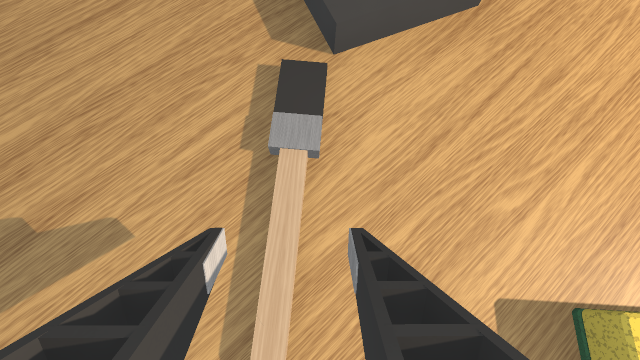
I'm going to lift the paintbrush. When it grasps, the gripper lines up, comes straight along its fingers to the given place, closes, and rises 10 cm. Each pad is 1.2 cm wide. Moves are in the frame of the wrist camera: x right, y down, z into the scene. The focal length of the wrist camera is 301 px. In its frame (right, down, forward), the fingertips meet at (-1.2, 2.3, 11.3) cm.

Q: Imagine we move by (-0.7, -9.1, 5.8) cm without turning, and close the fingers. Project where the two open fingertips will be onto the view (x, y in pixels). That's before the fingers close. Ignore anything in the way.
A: (245, 60) and (326, 61)

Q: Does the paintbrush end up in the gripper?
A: No

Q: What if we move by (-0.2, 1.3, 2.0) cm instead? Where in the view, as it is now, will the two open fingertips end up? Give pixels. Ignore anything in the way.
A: (235, 260) and (338, 260)

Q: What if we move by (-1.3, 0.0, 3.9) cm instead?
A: (224, 225) and (316, 225)

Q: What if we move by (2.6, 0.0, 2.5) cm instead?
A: (300, 230) and (400, 230)

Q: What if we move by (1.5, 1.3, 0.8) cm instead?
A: (268, 268) and (383, 268)
